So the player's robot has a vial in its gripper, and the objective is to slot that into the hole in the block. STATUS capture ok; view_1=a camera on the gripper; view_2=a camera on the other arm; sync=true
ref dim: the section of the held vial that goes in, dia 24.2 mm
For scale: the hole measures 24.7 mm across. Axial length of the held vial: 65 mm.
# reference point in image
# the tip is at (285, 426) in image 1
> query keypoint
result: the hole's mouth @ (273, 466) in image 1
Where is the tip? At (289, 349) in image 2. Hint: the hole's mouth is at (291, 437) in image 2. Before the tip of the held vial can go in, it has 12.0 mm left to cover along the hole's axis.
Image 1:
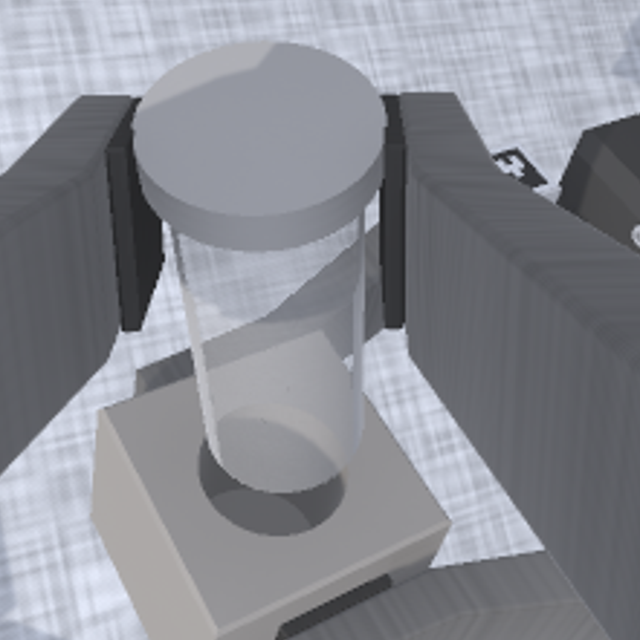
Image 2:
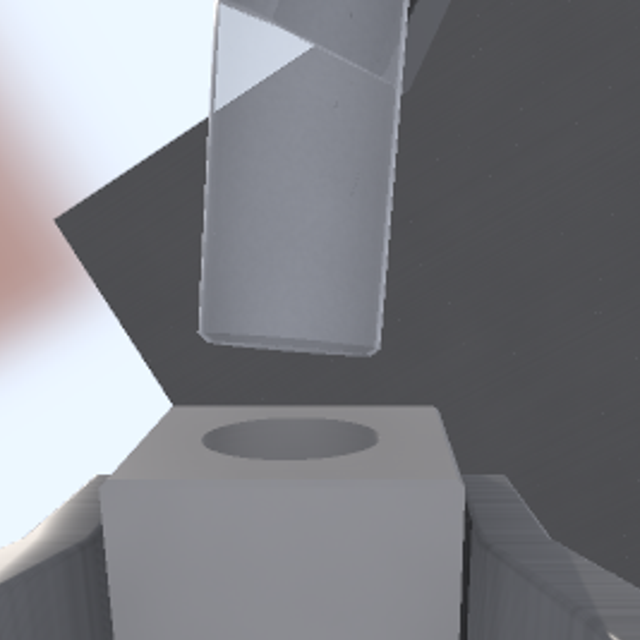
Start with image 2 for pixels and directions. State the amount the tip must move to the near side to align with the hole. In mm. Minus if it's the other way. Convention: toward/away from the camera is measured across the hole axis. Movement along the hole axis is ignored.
0

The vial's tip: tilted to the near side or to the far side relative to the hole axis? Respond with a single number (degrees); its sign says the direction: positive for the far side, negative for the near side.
-10

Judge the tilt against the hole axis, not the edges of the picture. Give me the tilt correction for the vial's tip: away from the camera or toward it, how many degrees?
Away from the camera, 10°

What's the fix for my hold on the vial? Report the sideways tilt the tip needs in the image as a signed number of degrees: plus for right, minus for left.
5°
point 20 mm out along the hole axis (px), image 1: (293, 397)
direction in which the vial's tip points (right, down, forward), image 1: [0.01, 0.67, 0.74]
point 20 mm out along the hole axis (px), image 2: (287, 287)
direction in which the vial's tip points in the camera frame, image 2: [-0.08, 0.98, 0.18]
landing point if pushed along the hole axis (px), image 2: (291, 437)
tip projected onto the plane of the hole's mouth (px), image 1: (273, 466)

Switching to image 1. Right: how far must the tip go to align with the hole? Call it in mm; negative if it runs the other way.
0

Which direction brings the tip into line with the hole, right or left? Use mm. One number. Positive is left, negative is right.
0
